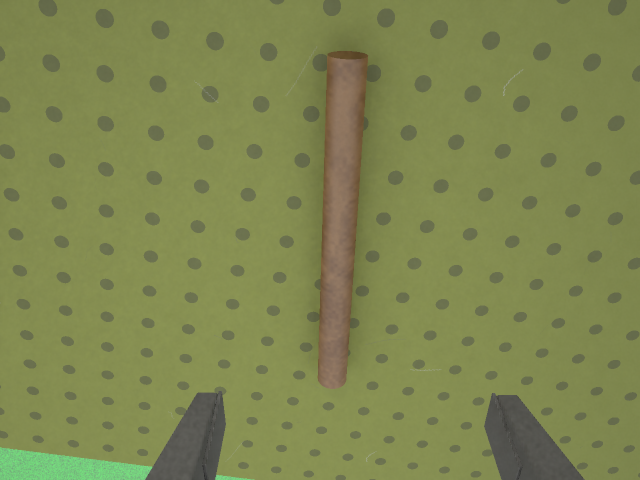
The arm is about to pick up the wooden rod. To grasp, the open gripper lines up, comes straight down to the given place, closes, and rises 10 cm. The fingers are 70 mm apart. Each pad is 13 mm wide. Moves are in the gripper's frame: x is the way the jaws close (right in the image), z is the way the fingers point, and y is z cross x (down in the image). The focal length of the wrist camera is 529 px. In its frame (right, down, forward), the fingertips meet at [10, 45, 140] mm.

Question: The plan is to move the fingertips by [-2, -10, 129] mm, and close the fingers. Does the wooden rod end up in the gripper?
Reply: Yes

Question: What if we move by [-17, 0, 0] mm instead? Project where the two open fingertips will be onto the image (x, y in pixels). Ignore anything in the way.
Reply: [160, 407] and [423, 409]

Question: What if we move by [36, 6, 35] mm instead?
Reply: [353, 337] and [565, 339]

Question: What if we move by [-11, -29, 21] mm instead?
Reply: [186, 270] and [443, 272]

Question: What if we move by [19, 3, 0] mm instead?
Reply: [297, 415] and [558, 417]

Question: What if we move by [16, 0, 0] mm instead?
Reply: [285, 408] and [549, 410]

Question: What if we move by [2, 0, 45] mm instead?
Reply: [252, 303] and [458, 305]

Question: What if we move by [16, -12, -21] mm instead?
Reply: [277, 446] and [595, 448]
